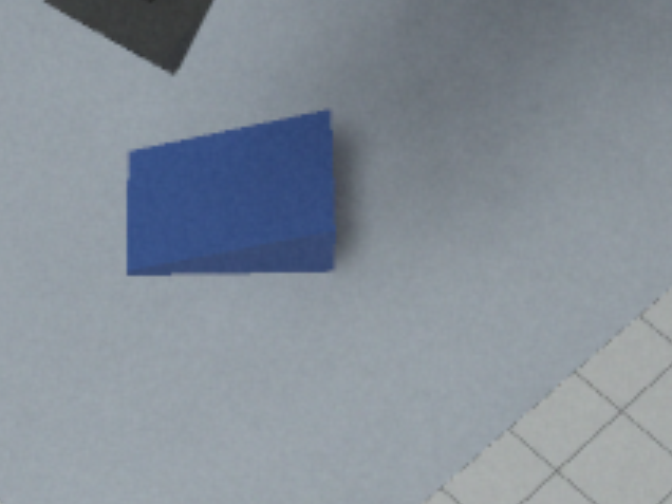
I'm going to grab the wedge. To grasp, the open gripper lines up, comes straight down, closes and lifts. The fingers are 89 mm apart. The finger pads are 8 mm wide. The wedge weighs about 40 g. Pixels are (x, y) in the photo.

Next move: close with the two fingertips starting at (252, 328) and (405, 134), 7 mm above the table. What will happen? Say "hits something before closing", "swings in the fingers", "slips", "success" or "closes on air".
slips
